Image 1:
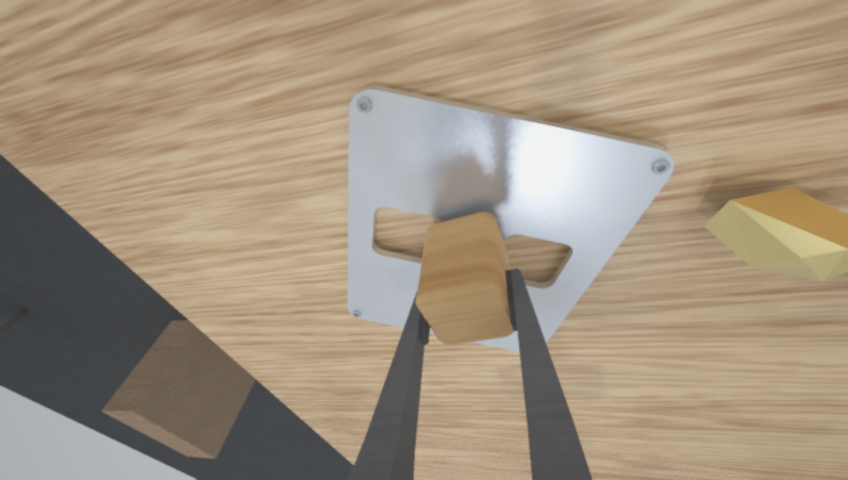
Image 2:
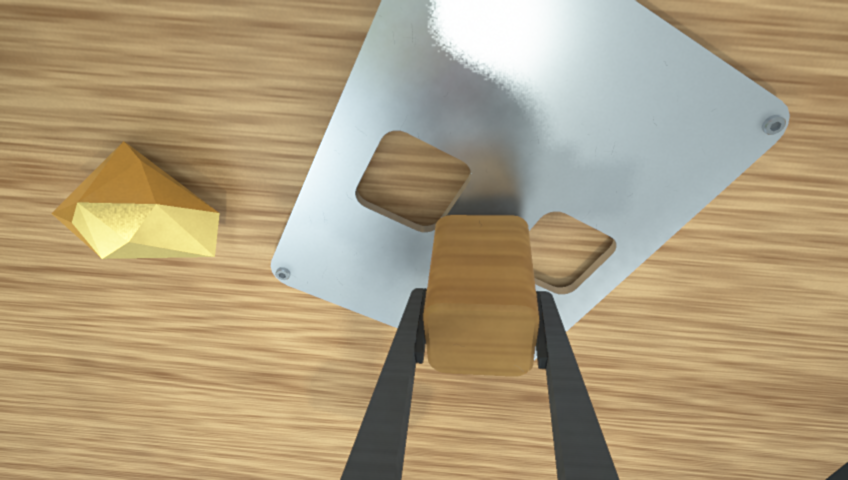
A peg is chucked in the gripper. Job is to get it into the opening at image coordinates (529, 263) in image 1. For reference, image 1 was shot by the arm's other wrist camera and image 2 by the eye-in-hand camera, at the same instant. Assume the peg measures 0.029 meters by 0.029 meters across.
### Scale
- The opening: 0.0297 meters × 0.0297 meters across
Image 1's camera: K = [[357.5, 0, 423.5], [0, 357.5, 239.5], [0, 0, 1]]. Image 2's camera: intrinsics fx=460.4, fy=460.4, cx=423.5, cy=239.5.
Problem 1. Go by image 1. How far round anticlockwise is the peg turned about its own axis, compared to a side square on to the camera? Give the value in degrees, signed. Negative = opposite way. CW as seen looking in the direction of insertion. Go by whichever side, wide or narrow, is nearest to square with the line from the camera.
+19

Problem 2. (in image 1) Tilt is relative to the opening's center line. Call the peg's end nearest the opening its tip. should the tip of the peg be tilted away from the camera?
no

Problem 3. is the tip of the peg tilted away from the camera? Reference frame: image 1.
yes

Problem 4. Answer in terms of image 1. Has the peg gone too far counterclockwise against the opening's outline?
Yes

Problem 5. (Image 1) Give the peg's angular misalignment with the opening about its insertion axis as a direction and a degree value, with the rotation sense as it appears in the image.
anticlockwise 32 deg

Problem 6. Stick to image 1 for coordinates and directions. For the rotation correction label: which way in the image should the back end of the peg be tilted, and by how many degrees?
Left, 2°

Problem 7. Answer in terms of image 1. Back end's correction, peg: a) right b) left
b

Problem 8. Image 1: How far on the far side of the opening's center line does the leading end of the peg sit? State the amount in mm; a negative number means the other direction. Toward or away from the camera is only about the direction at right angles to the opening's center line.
-16.5

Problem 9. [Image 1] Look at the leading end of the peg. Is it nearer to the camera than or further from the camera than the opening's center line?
nearer

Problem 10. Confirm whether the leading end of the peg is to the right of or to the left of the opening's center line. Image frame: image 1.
left

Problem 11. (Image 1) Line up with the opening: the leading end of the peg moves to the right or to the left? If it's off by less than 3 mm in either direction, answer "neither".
right

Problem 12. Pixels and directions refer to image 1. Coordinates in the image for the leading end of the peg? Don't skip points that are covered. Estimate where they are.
(467, 243)

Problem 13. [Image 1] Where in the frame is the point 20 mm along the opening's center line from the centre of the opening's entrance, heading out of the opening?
(533, 298)

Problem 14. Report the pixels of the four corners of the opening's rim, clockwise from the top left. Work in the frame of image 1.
(507, 231), (577, 246), (549, 290), (488, 277)

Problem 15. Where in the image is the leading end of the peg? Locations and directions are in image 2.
(481, 248)

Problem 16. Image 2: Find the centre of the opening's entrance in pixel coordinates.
(411, 185)

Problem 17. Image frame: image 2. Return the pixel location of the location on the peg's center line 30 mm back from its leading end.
(480, 319)

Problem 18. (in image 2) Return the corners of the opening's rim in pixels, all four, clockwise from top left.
(388, 123), (478, 169), (431, 237), (349, 200)

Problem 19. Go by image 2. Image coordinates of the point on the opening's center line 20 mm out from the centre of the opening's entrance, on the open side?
(406, 222)

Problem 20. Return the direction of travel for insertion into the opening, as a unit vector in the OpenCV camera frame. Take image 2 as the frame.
[0.05, -0.61, 0.79]

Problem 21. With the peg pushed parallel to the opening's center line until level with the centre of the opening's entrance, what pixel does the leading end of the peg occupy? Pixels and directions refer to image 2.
(480, 240)

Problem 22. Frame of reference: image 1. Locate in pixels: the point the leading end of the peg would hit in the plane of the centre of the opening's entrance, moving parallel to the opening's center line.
(468, 236)
